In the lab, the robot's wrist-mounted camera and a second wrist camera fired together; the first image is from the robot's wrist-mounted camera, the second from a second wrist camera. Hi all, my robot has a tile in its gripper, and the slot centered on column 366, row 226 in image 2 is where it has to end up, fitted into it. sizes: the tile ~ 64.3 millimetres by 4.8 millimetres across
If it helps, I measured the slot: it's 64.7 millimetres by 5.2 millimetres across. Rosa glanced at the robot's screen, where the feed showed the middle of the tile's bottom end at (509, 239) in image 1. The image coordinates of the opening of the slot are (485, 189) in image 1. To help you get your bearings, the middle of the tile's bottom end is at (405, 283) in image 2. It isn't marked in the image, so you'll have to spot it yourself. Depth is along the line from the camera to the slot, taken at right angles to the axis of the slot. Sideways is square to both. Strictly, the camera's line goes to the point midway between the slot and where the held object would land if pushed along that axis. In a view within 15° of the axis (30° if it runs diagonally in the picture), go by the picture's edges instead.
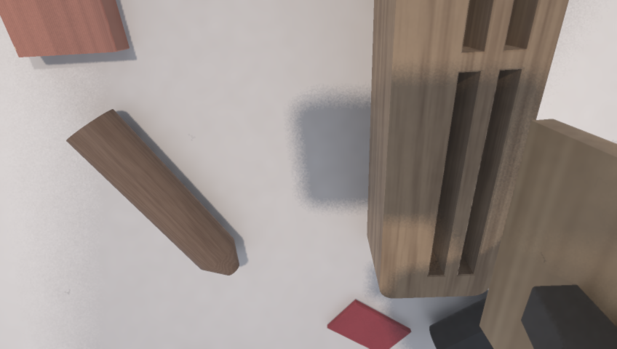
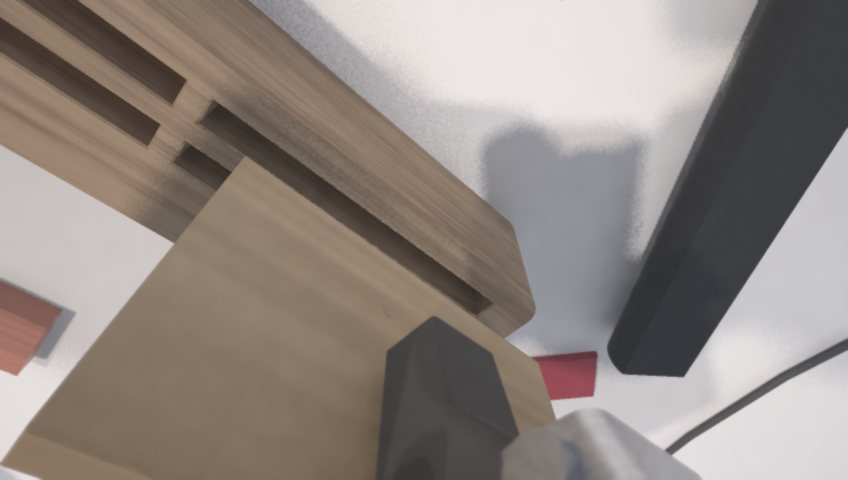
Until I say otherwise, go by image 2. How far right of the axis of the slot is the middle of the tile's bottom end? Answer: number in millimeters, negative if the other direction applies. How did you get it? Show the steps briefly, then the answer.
Leading end at (405, 283), slot at (366, 226)
Gap along the axis ≈ 11.9 mm
Pushed straight in, it lands at (408, 242)
Its miss has a component of 43.6 px right
Scale that way ≈ 5.29 px/mm
Offset = 43.6 / 5.29 = 8.2 mm
Final answer: 8.2
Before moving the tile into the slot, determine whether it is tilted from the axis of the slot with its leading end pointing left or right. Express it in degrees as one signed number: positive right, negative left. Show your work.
Leading end at (405, 283)
10 mm back along its center line: (406, 323)
If it were straight, that would be at (403, 326)
The difference has a component of 1.8 px right
At about 6.52 px/mm, that's 1.8 / 6.52 = 0.3 mm
Its tail end leans asin(0.3 / 10) = 2° that way, so its leading end points left
Final answer: -2
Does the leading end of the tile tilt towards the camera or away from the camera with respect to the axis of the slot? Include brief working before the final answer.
Leading end at (405, 283)
10 mm back along its center line: (406, 323)
If it were straight, that would be at (403, 326)
The difference has a component of 3.5 px towards the camera
At about 4.6 px/mm, that's 3.5 / 4.6 = 0.8 mm
Its tail end leans asin(0.8 / 10) = 5° that way, so its leading end points away from the camera
Final answer: Away
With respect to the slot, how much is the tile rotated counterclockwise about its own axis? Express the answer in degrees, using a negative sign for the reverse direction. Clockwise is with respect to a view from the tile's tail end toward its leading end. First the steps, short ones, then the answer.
Across its leading end, its midline runs from (237, 167) to (528, 368)
Matched to the slot, that would run from (237, 167) to (528, 368)
So it's rolled about 0°
Final answer: 0
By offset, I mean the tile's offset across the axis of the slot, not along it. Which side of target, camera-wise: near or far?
Far.
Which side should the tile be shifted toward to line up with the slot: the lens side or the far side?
the lens side
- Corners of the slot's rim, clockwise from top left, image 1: (500, 70), (523, 69), (474, 274), (458, 275)
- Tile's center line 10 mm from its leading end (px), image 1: (535, 265)
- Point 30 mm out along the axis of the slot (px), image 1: (553, 263)
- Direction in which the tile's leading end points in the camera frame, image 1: [-0.07, -0.45, 0.89]
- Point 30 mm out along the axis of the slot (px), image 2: (342, 351)
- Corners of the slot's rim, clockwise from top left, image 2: (212, 100), (493, 303), (476, 316), (197, 123)
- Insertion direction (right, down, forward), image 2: [0.00, -0.59, 0.80]
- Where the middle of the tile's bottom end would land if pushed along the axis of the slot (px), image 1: (488, 213)
